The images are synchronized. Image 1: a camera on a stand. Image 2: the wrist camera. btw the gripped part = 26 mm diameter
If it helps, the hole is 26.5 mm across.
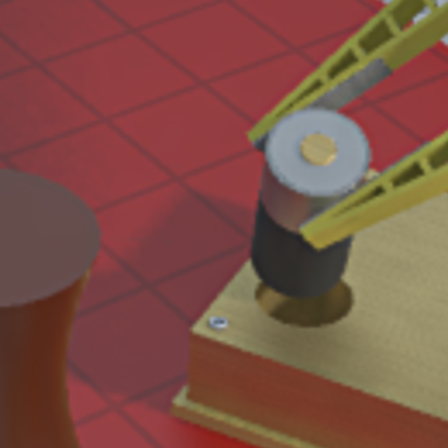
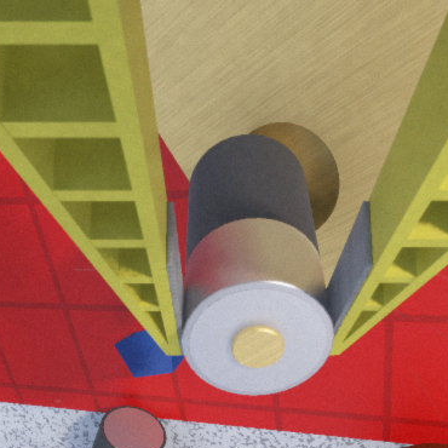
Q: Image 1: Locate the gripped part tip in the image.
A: [298, 256]
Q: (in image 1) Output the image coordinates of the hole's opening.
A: [304, 296]
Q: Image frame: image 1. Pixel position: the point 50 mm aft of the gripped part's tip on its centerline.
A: [318, 151]
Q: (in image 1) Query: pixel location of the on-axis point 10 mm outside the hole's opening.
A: [307, 266]
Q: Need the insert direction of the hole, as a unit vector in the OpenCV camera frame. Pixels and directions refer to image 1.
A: [-0.05, 0.75, 0.66]
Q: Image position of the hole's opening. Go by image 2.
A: [282, 184]
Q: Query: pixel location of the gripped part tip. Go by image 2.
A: [247, 192]
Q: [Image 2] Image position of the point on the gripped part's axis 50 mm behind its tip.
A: [257, 344]
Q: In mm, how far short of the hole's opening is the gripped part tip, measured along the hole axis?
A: 9.1 mm
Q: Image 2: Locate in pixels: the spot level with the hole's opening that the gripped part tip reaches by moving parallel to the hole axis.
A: [259, 178]
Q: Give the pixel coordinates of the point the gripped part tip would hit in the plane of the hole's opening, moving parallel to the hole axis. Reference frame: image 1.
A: [296, 283]
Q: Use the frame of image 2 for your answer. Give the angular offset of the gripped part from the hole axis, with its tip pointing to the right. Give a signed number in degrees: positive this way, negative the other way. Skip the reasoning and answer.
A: -19.7
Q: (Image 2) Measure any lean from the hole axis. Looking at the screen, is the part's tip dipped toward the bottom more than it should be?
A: No
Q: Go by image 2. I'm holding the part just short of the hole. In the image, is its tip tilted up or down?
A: Up
